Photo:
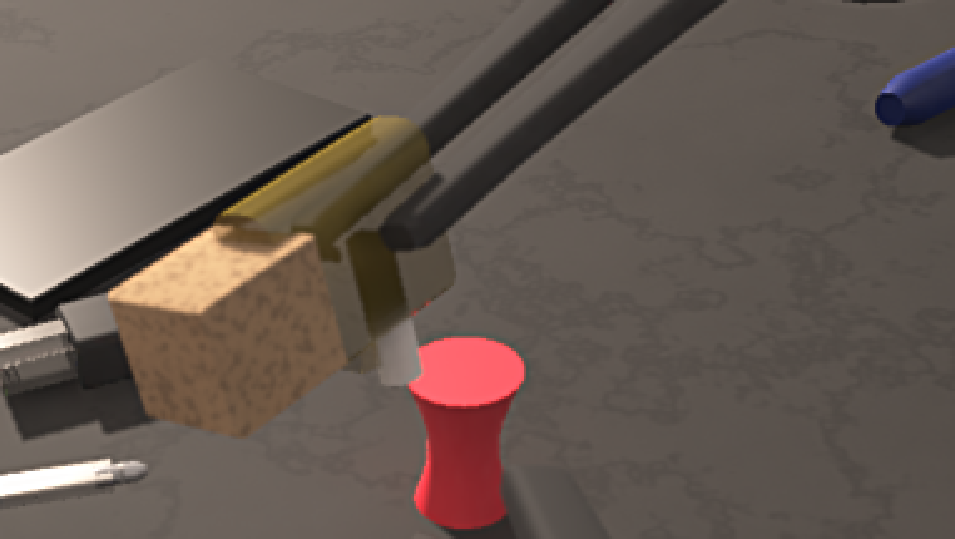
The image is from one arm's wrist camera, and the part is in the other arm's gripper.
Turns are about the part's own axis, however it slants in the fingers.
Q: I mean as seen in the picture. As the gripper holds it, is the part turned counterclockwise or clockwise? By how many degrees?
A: Clockwise, 5°
